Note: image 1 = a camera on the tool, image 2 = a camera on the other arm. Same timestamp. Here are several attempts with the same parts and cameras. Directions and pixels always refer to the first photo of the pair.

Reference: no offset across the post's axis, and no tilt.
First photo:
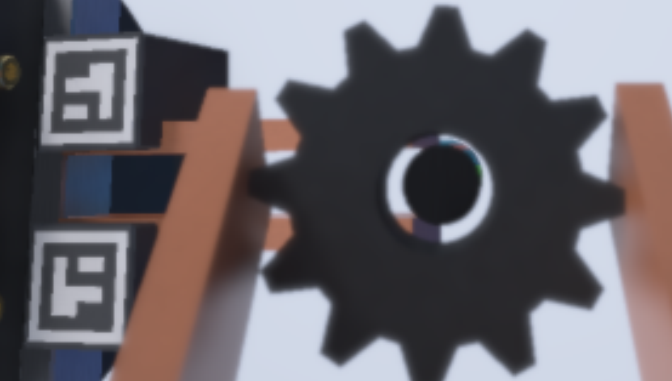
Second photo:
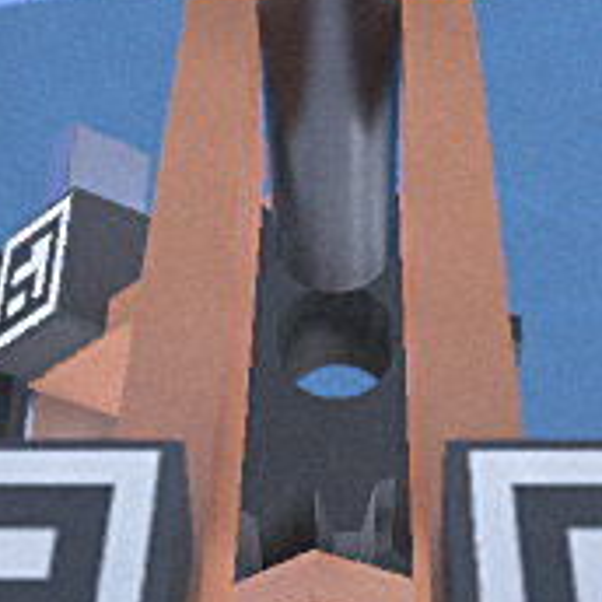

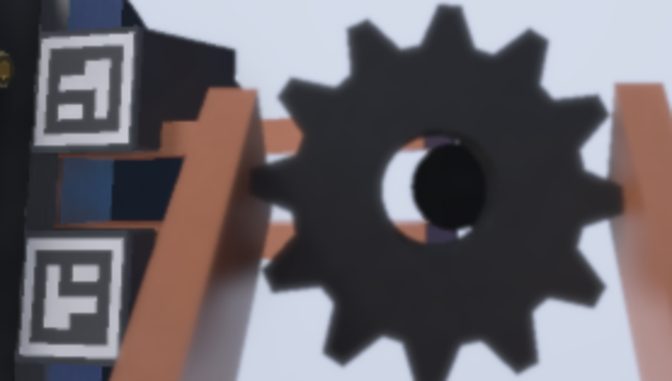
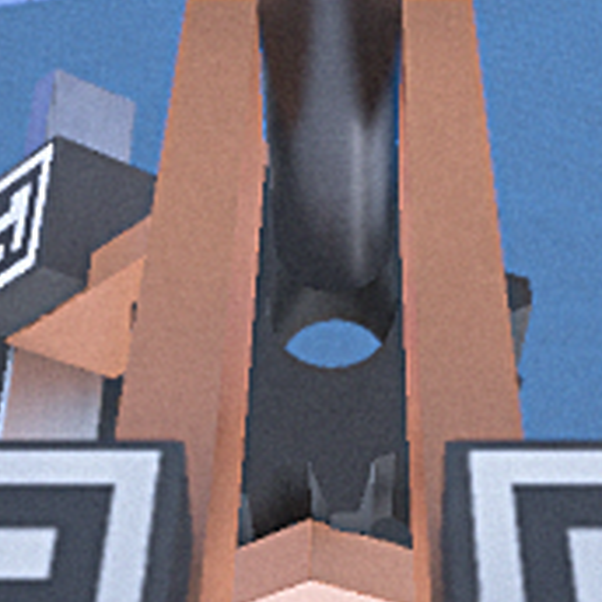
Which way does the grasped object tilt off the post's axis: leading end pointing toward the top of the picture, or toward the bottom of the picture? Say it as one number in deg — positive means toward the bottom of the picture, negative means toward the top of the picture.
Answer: 0
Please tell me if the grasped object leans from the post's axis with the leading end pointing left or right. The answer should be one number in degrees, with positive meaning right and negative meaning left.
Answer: -4
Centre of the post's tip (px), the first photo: (453, 186)
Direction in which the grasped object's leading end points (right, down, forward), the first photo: [-0.05, 0.21, 0.98]

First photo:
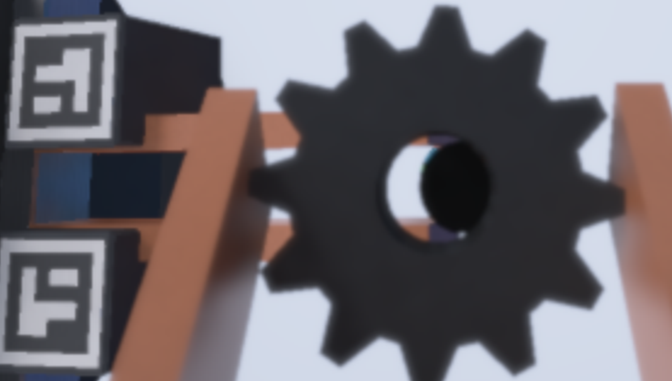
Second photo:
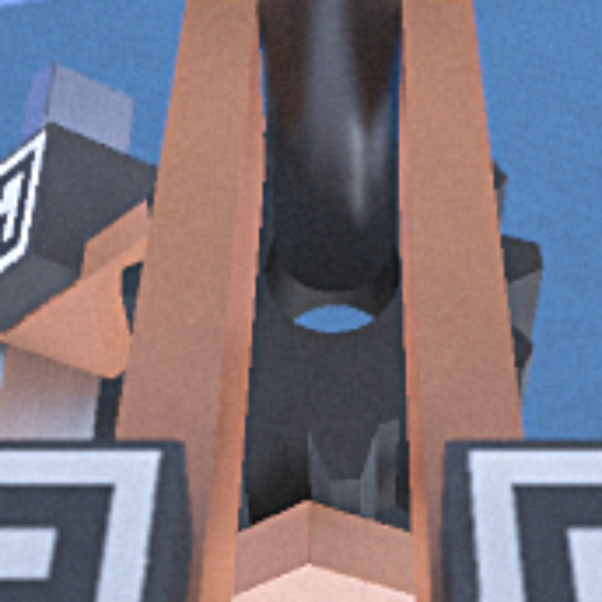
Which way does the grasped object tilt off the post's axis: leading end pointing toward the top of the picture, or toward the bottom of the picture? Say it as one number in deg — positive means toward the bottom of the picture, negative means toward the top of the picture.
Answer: 0
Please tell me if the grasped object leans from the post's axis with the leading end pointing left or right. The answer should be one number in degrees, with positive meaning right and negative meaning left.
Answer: 0
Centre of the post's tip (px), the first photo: (464, 186)
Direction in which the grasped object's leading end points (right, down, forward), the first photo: [-0.01, 0.20, 0.98]

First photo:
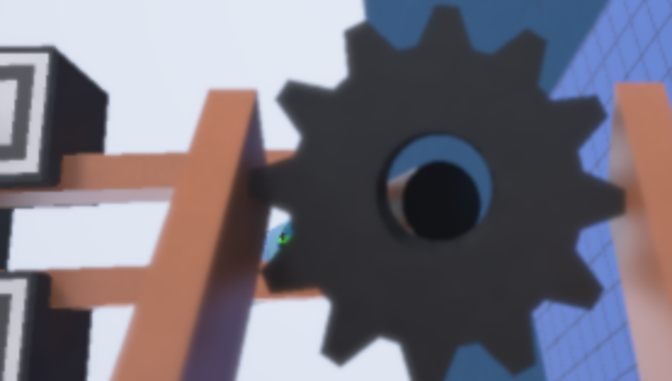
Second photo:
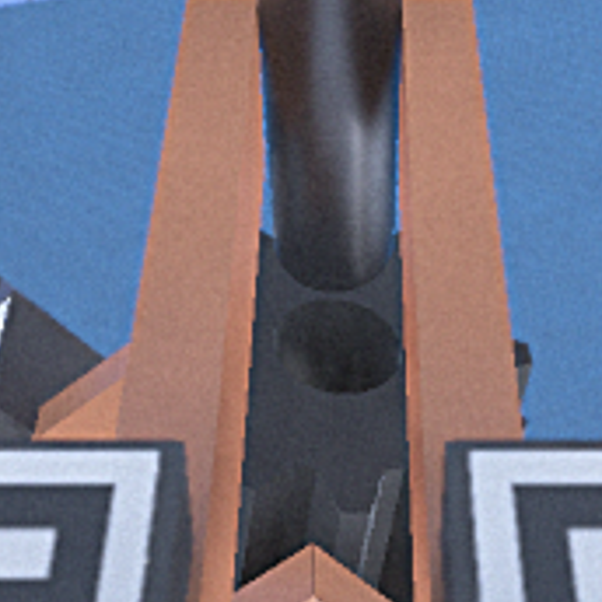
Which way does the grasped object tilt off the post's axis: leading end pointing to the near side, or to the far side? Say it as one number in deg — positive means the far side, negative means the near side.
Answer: +21
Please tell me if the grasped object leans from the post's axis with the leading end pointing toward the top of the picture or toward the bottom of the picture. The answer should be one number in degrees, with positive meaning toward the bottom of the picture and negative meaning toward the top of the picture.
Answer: -1
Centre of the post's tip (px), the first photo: (441, 202)
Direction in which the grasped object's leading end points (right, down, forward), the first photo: [-0.01, 0.20, 0.98]

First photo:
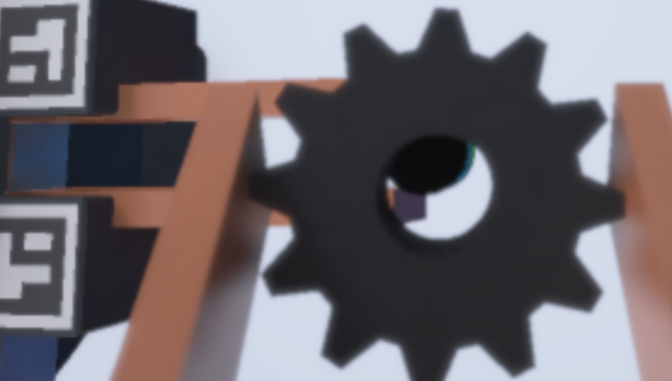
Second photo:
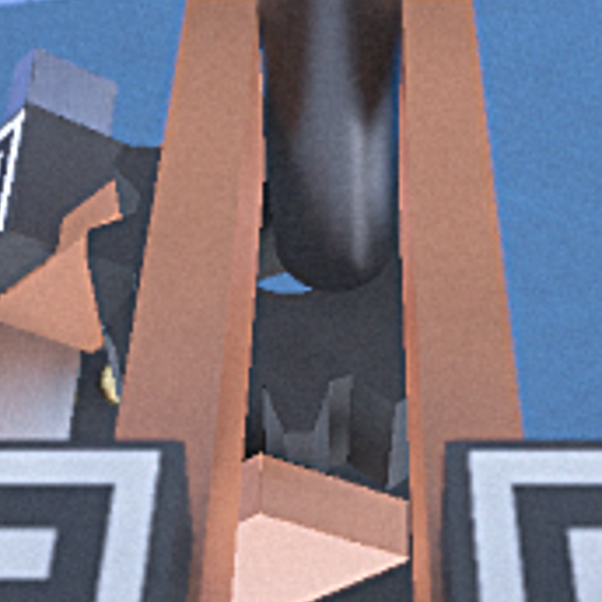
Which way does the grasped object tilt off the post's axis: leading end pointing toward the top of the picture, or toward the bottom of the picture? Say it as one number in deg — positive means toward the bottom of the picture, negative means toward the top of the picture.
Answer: -1
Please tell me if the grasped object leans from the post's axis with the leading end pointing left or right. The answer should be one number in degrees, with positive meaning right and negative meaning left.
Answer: 0
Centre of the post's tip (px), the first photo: (423, 149)
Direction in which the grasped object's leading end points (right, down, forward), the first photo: [-0.01, 0.16, 0.99]
